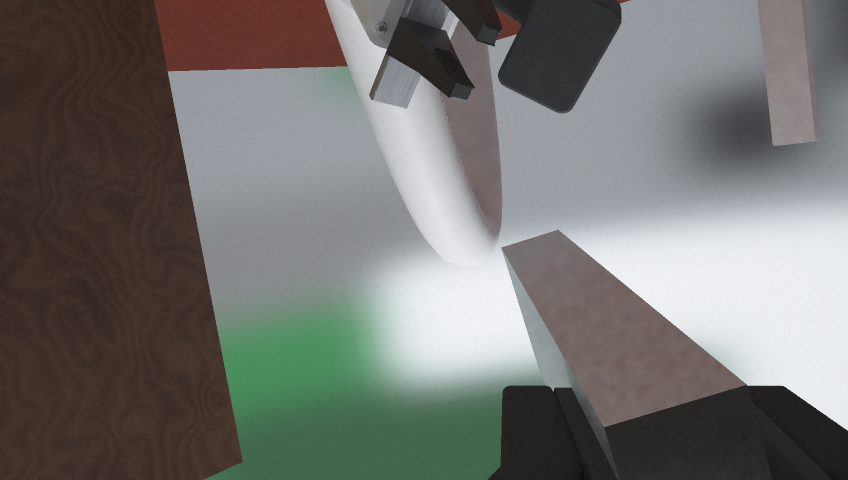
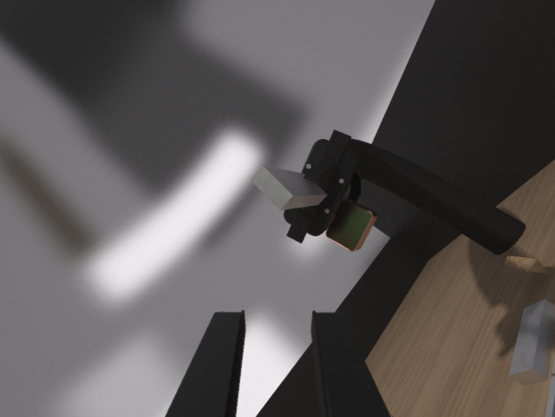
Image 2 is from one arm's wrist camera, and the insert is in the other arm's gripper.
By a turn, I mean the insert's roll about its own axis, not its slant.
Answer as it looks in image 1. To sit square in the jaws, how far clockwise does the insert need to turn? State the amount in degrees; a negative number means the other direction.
18
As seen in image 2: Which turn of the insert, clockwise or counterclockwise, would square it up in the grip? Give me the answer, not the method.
Counterclockwise
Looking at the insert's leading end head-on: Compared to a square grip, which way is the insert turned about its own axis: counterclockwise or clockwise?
Clockwise
